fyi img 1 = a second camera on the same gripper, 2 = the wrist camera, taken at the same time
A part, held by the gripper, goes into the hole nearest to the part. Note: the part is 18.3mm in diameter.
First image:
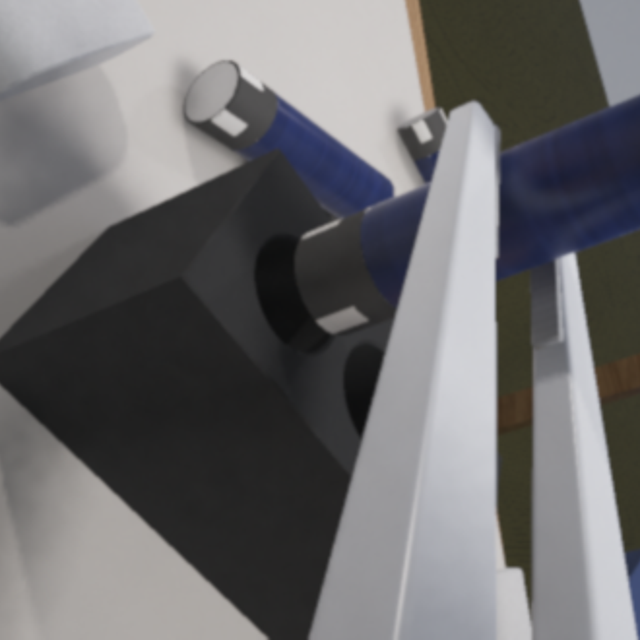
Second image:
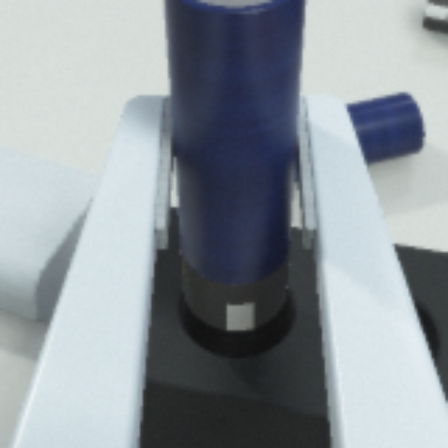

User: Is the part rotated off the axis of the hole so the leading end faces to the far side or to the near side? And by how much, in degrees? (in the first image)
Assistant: 0 degrees

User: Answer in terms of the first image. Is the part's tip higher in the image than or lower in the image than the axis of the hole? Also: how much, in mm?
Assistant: lower, 0.3 mm
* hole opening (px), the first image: (299, 293)
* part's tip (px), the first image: (329, 283)
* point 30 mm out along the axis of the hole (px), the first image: (449, 235)
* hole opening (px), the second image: (237, 306)
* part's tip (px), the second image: (235, 287)
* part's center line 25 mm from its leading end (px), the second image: (235, 190)
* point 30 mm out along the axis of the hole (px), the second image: (237, 194)
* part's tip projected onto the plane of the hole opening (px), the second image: (235, 310)
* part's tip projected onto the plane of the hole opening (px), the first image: (297, 295)

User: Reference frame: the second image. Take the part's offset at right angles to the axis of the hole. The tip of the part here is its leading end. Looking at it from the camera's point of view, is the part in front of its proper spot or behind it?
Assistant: front

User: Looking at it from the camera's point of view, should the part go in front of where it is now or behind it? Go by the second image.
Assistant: behind
